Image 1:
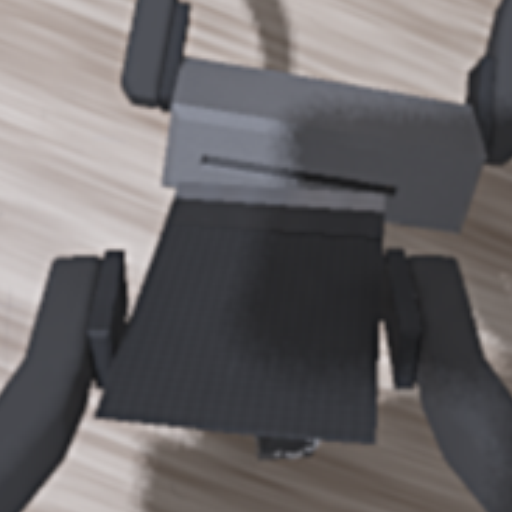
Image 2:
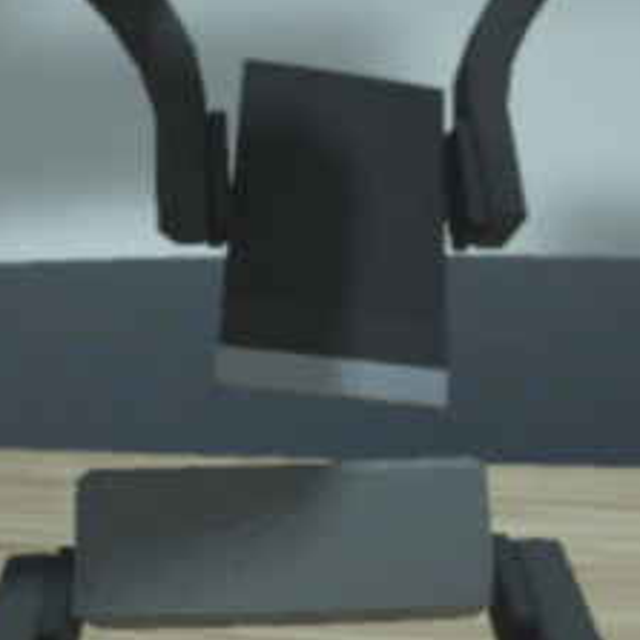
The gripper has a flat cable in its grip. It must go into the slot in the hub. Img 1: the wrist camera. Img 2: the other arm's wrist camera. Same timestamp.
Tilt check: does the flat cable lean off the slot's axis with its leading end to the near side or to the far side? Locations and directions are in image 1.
Far side
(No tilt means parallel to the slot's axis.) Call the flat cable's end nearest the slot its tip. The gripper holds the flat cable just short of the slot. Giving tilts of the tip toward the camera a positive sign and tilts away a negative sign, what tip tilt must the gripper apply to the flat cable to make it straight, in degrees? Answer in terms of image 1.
+2°
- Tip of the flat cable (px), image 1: (281, 191)
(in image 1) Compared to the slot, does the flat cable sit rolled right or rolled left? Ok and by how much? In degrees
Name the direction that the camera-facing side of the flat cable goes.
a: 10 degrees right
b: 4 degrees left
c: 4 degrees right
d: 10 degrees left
d
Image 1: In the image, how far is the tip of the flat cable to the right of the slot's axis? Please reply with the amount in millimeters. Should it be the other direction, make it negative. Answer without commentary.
-2.4
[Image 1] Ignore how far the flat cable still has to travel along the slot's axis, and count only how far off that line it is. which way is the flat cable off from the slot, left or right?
left
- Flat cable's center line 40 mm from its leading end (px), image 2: (344, 93)
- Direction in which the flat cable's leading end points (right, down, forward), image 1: [0.14, -0.48, 0.87]
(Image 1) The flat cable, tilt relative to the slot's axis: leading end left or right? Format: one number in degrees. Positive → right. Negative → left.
5
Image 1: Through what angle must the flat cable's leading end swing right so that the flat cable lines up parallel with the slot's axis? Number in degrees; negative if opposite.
-5
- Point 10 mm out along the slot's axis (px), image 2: (305, 392)
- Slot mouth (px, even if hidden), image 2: (308, 476)
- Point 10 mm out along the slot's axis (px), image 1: (299, 219)
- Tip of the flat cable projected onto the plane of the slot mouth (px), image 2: (336, 469)
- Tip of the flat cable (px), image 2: (332, 393)
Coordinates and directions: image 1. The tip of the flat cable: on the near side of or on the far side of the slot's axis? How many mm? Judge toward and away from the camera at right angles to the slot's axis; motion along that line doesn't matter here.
Near side, 3.4 mm
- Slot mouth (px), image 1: (299, 176)
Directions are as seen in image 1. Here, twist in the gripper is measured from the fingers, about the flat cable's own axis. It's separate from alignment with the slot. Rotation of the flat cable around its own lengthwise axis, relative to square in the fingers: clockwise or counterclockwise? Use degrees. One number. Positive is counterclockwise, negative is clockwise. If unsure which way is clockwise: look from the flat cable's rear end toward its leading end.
0
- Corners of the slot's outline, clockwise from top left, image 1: (203, 156), (396, 188), (394, 196), (202, 165)
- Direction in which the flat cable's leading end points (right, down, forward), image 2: [-0.06, 0.96, -0.27]
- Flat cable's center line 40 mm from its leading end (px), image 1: (237, 407)
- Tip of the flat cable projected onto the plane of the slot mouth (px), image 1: (282, 155)
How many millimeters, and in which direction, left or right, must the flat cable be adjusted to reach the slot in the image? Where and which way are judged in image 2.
3.1 mm, left
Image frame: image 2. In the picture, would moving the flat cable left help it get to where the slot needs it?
Yes
